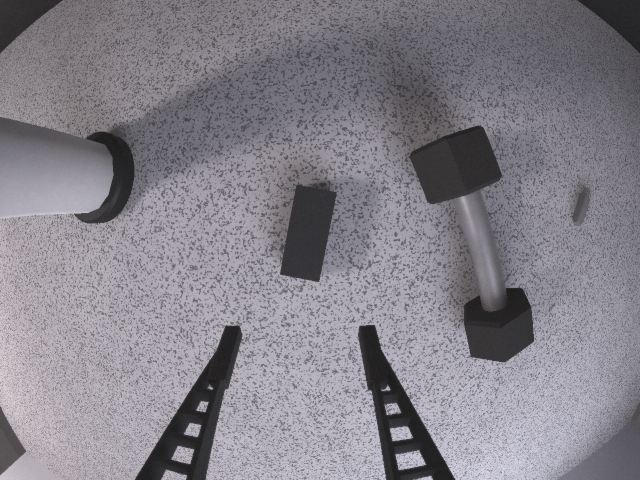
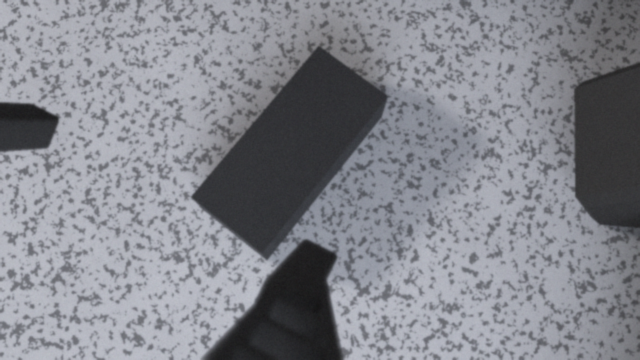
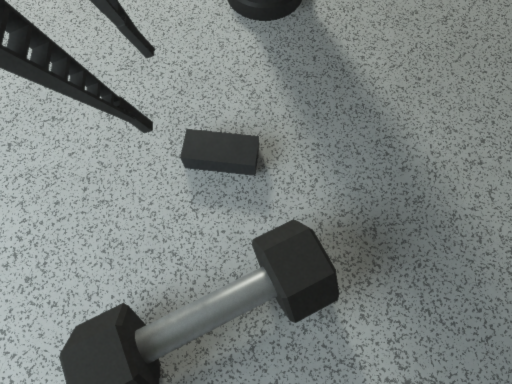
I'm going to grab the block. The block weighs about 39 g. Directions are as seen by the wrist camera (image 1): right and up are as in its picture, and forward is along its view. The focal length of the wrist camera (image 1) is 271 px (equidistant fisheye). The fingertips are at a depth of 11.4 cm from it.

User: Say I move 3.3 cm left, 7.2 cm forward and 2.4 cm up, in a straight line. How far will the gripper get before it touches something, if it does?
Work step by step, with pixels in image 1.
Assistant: Path of the gripper's tip: (299, 332) to (259, 263)
Height above the table: 10.5 cm to 3.0 cm
Nothing is in the way.
Answer: All the way

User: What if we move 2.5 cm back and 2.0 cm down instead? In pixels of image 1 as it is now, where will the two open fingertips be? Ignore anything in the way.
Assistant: (229, 397) and (364, 399)

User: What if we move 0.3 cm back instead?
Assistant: (239, 333) and (359, 332)
